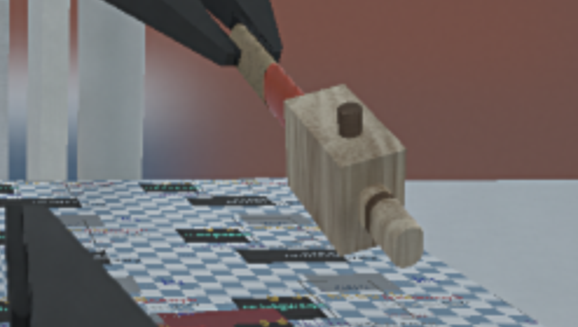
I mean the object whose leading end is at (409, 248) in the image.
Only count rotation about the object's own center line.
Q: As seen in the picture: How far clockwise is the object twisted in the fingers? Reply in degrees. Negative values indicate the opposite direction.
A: -15
